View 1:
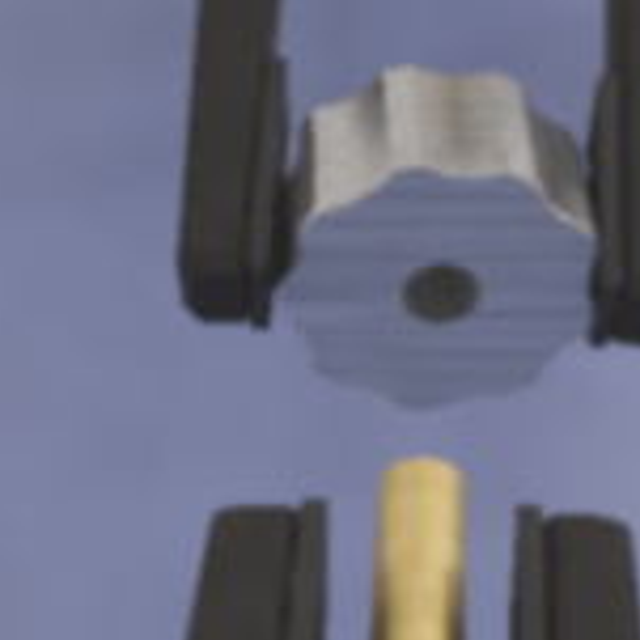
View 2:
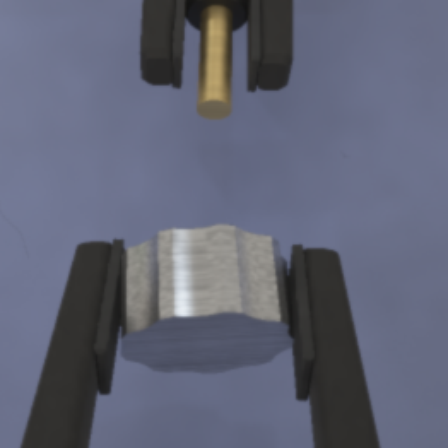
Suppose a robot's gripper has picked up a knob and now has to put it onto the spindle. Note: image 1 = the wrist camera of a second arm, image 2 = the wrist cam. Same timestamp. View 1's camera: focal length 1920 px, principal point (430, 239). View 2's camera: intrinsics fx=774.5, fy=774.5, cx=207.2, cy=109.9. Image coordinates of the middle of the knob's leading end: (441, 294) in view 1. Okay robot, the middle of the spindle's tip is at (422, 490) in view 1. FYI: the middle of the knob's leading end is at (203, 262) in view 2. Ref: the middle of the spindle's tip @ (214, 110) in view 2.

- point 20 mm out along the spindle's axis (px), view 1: (428, 305)
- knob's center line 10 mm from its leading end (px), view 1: (433, 217)
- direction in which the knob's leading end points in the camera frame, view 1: [0.06, 0.62, -0.78]
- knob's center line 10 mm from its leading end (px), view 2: (206, 323)
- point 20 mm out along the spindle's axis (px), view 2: (211, 213)
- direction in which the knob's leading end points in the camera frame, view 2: [-0.05, -0.81, 0.59]
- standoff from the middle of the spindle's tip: 27 mm
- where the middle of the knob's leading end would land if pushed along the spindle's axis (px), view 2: (207, 123)
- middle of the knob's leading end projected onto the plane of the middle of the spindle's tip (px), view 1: (435, 533)
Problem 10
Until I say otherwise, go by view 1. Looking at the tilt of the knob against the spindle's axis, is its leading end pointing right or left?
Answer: right
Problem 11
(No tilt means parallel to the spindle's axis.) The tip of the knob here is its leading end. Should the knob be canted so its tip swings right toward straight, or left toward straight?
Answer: Left
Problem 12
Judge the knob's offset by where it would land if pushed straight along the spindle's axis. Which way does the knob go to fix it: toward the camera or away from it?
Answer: Toward the camera, 4 mm.
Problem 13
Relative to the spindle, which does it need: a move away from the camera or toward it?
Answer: toward
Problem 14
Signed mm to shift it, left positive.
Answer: 1 mm
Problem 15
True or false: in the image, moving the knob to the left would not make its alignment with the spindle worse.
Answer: True
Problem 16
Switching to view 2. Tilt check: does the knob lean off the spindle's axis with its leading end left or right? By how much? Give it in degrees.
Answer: left, 5 degrees
